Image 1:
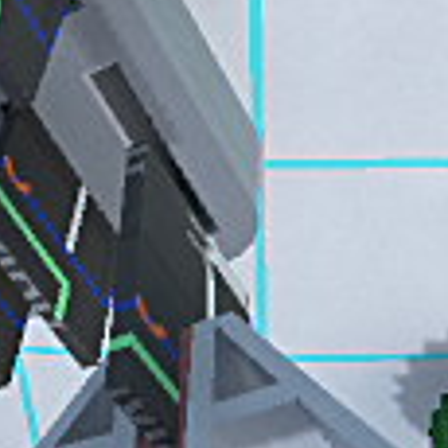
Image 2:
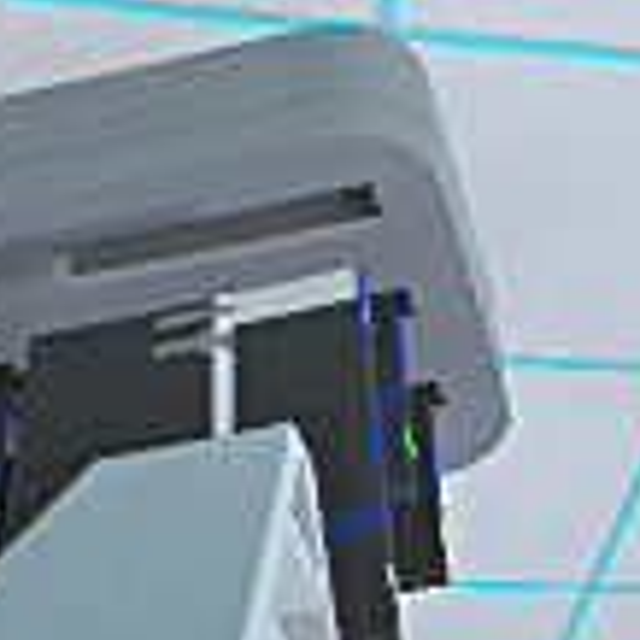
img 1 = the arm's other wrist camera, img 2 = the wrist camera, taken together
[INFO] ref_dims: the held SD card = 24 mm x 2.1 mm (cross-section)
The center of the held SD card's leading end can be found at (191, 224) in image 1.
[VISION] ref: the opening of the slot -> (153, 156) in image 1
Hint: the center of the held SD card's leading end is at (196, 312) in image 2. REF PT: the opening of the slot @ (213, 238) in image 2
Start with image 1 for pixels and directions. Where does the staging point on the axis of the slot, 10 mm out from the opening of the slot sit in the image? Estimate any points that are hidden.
(143, 211)
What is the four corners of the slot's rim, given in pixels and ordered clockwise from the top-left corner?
(87, 76), (114, 66), (214, 228), (189, 236)
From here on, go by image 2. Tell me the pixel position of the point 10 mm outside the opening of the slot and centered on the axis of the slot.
(210, 330)
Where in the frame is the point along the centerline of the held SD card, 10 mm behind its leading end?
(193, 412)
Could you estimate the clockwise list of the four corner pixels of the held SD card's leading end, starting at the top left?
(30, 334), (360, 263), (367, 285), (40, 355)
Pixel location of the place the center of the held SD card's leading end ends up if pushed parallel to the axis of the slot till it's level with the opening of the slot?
(202, 184)
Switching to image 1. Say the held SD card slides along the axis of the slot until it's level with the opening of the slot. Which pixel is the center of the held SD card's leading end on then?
(201, 146)
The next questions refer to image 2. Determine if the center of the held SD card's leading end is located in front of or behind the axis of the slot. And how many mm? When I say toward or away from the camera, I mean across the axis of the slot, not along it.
in front, 6 mm
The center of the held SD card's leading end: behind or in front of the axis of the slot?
in front
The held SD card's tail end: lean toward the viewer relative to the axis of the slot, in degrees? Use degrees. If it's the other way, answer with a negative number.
4
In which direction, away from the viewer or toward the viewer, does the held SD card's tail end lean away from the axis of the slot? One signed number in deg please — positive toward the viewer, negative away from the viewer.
4
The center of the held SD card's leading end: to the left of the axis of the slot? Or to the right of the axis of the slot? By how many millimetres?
left, 1 mm
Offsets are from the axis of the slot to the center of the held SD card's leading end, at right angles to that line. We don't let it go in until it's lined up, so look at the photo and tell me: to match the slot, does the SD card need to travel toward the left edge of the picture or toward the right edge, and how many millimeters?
Toward the right edge, 1 mm
